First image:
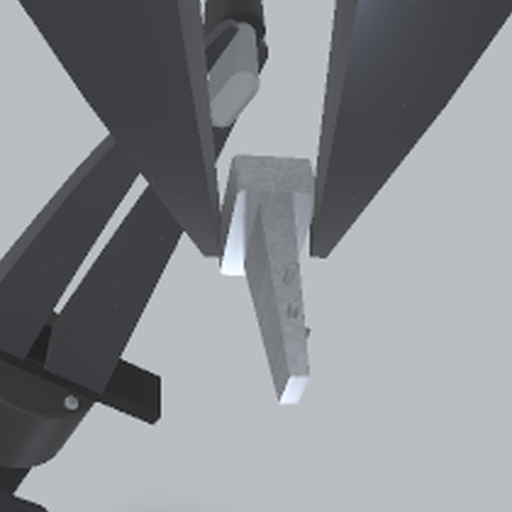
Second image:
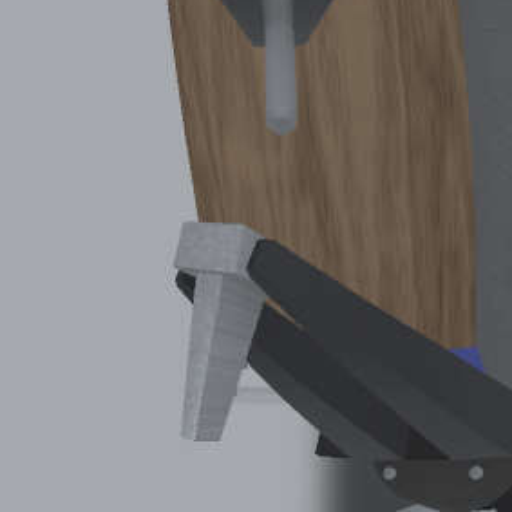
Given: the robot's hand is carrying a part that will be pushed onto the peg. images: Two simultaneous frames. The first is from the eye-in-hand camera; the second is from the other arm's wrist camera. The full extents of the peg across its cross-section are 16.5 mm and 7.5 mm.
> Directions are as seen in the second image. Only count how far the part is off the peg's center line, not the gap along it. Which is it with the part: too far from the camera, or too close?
Too close to the camera, 3.2 mm.
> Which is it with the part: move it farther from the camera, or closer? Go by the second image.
Move it farther from the camera, 3.2 mm.
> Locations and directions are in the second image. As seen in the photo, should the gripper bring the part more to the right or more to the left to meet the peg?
It should bring it more to the right.
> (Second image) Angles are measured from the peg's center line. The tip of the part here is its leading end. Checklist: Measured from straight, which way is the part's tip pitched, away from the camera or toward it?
The tip is pitched 6.5° away from the camera.
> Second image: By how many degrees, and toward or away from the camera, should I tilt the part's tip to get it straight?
6.5 degrees, toward the camera.
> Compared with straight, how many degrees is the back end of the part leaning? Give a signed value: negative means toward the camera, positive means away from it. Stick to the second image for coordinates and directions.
-6.5°
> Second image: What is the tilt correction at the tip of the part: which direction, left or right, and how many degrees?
Left, 11.6°
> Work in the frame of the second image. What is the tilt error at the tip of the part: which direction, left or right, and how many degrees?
Right, 11.6°
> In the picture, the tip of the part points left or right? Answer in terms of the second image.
right
